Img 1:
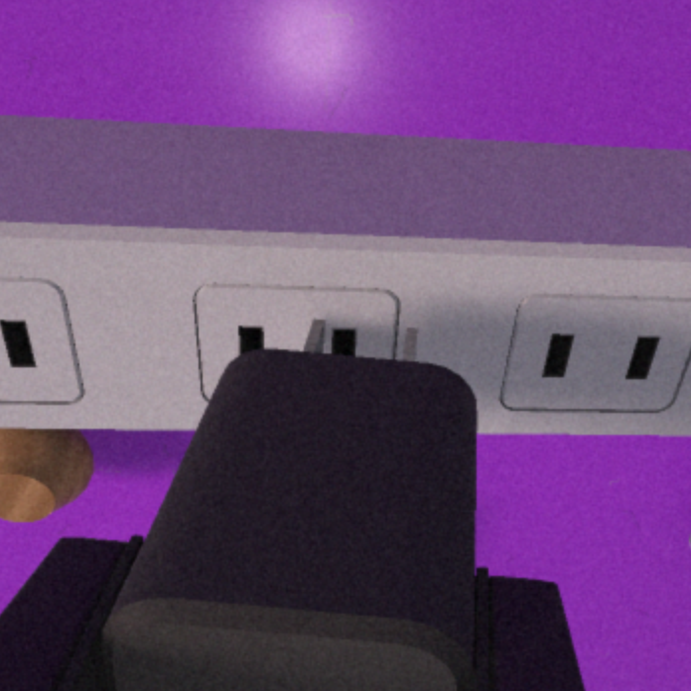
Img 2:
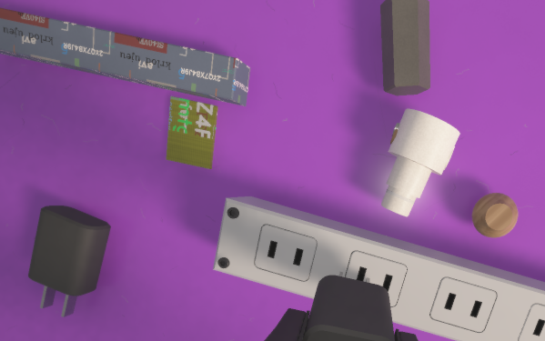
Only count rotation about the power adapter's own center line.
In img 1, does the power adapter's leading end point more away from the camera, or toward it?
away
